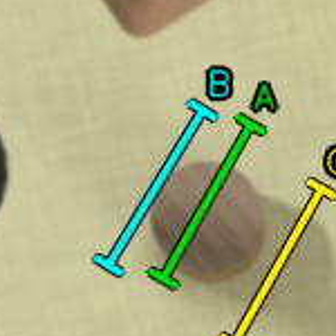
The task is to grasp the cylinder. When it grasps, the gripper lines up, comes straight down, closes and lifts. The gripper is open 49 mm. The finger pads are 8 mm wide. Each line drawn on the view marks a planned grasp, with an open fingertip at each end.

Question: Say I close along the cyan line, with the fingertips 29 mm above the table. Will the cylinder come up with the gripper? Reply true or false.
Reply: false
